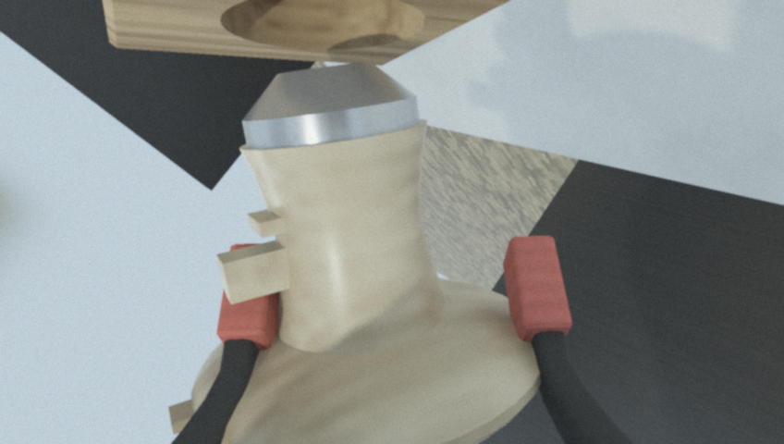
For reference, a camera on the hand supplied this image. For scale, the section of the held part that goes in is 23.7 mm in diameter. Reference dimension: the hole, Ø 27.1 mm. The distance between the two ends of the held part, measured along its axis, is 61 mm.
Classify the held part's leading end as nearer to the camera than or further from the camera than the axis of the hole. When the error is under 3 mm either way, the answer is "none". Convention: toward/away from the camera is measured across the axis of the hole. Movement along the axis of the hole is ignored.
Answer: none
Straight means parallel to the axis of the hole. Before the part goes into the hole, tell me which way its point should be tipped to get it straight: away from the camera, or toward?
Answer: Away
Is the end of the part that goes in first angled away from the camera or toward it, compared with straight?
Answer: toward
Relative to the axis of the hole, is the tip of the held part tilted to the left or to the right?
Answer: left
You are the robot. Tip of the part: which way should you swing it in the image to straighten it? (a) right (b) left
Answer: a
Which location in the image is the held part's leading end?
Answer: [324, 68]
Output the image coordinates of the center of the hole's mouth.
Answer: [325, 25]
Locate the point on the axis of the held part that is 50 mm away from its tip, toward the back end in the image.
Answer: [376, 398]
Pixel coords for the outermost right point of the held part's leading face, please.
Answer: [370, 61]
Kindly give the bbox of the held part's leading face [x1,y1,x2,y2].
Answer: [277, 61, 370, 74]
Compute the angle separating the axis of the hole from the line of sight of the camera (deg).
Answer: 75°
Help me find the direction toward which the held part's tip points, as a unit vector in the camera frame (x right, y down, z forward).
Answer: [-0.13, -0.96, -0.25]
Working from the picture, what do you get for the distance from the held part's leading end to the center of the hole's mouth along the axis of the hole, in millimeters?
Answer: 6 mm
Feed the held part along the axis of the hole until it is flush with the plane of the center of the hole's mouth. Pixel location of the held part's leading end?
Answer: [323, 25]
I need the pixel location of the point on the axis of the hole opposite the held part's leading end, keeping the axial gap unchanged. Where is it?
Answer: [327, 68]
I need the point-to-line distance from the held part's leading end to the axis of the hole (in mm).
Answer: 0 mm
